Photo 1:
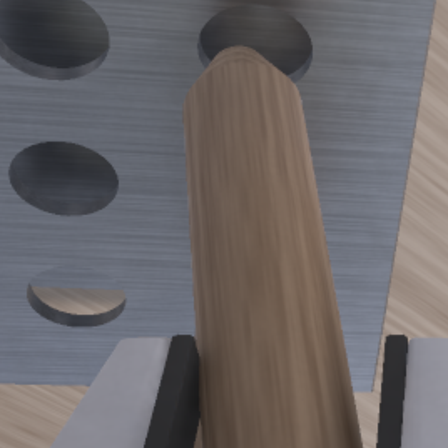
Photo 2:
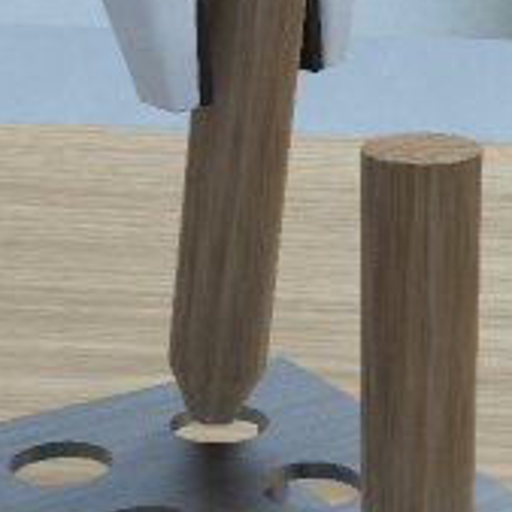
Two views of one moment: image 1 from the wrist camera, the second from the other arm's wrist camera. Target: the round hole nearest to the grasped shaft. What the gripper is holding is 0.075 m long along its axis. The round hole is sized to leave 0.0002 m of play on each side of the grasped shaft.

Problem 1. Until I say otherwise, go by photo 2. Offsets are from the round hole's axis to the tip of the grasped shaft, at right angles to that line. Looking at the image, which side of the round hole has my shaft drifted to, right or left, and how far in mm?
Left, 1 mm
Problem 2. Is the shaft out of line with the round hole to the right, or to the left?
left
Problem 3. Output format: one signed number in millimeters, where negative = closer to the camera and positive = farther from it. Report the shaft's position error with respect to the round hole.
-2
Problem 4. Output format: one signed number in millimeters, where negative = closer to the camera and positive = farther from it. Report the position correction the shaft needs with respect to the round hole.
2
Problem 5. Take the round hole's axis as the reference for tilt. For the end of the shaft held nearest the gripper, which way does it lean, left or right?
right
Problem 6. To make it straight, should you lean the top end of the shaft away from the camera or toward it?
toward
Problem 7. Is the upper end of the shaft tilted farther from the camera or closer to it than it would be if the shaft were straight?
farther
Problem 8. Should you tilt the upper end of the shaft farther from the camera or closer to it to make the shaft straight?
closer
